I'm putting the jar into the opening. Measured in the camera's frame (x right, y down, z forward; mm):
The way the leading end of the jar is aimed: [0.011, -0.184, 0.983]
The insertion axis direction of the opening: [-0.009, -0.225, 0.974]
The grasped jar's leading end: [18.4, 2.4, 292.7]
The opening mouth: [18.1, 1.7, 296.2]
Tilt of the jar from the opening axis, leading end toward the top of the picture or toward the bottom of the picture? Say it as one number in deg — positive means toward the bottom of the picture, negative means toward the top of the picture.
2
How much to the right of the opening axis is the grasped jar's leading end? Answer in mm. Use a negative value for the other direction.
0
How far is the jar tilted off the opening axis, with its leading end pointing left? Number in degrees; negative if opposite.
-1
